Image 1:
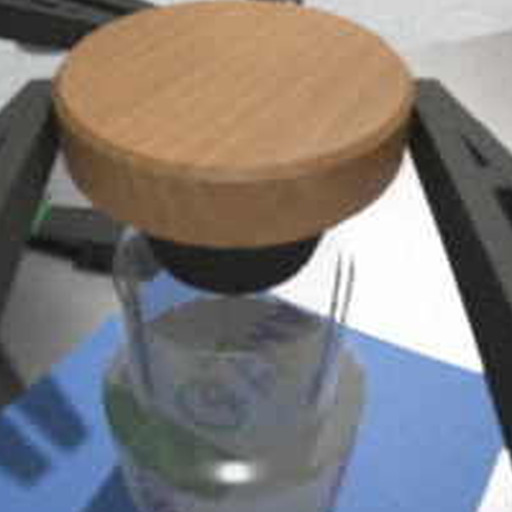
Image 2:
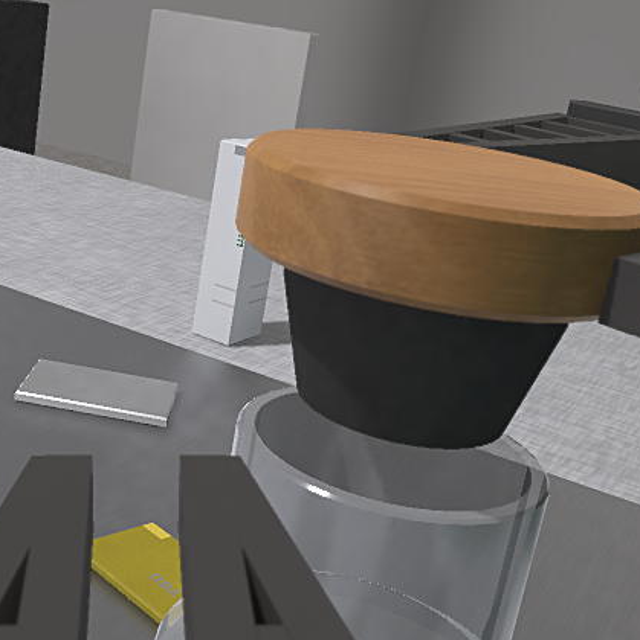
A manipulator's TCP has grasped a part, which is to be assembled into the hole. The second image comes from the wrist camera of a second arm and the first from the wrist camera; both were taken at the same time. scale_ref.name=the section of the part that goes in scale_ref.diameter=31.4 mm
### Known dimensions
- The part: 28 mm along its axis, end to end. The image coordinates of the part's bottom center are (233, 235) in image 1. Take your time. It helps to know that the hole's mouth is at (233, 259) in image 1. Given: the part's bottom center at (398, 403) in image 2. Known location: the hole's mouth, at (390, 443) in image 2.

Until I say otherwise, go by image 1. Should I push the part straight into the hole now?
Yes. It's lined up and straight, so guide it straight in.
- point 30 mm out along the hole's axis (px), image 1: (233, 87)
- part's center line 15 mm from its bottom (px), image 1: (233, 151)
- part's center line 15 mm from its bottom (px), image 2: (424, 281)
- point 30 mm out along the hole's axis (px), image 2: (442, 195)
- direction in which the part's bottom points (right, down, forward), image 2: [-0.12, 0.95, 0.29]
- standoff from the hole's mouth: 5.1 mm
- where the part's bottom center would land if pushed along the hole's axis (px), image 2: (390, 443)
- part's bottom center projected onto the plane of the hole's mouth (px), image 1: (233, 259)
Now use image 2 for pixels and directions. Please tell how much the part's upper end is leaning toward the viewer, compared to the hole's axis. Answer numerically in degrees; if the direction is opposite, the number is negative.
0
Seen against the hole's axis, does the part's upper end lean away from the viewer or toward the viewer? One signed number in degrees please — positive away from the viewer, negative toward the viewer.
0
